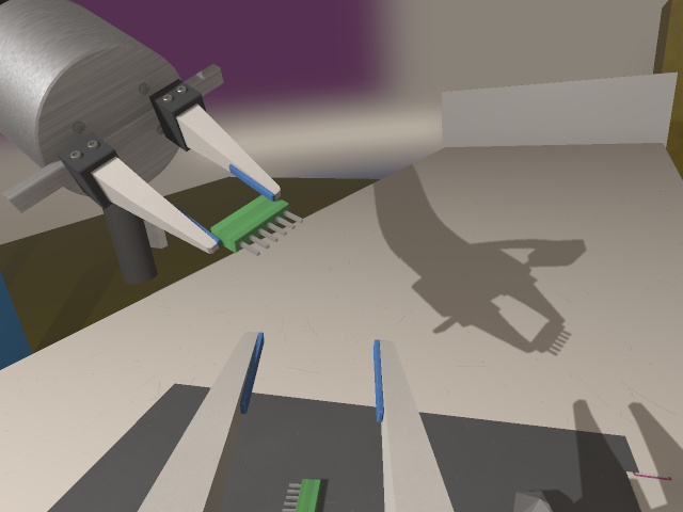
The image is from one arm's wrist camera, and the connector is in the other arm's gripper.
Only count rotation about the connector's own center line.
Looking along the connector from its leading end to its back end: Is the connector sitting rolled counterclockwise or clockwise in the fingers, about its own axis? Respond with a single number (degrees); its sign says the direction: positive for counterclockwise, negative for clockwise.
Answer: -12.1

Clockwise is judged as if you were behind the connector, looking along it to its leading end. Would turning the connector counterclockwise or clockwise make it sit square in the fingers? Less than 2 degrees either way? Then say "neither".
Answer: clockwise

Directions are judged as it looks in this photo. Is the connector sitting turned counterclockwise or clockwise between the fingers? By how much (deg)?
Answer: 12.1 degrees clockwise
